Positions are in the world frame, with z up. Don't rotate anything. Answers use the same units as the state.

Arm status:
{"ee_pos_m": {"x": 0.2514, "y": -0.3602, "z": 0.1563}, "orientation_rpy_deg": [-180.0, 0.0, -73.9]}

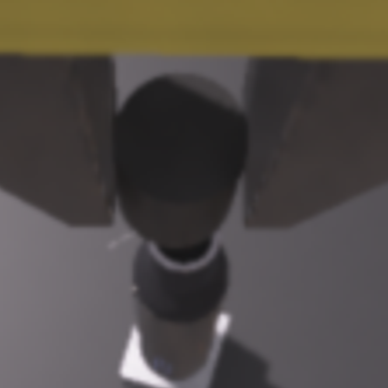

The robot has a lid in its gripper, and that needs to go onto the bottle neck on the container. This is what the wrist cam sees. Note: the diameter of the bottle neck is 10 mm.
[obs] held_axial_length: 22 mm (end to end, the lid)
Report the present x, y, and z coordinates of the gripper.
{"x": 0.2514, "y": -0.3602, "z": 0.1563}
